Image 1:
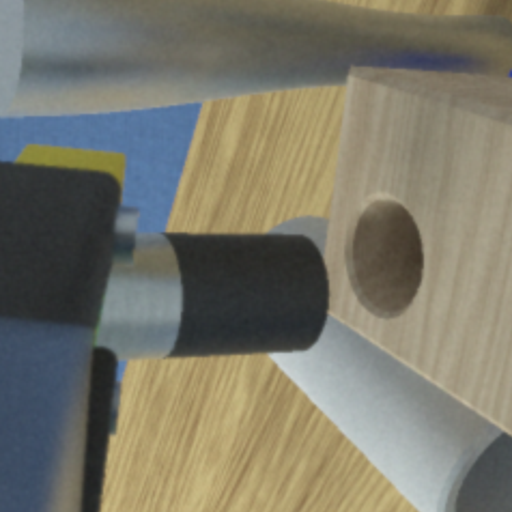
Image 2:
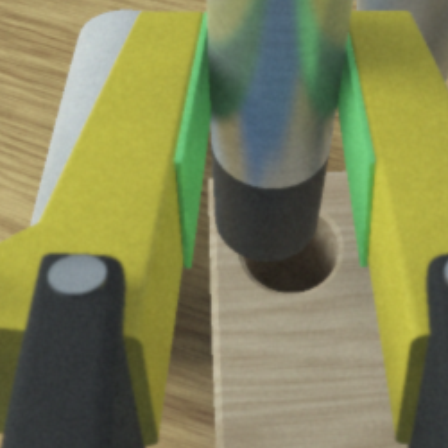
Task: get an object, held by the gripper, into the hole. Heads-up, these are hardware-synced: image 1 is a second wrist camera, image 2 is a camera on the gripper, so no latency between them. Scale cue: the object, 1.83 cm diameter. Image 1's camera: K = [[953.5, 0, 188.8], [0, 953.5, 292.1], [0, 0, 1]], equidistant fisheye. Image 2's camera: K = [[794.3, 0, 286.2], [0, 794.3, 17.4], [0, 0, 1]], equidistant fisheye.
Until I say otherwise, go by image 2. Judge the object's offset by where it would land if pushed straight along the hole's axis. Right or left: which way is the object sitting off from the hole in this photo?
left
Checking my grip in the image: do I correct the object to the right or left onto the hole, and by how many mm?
Right, 4.5 mm
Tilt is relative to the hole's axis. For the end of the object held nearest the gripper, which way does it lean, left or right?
right
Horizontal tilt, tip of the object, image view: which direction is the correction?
Right
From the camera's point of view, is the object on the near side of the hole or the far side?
The near side.
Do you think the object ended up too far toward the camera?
Yes
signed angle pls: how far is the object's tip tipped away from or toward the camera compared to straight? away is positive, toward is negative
-4°
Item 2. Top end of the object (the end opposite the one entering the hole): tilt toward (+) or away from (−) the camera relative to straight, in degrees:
-4°
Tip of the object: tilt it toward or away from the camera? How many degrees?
Away, 4°
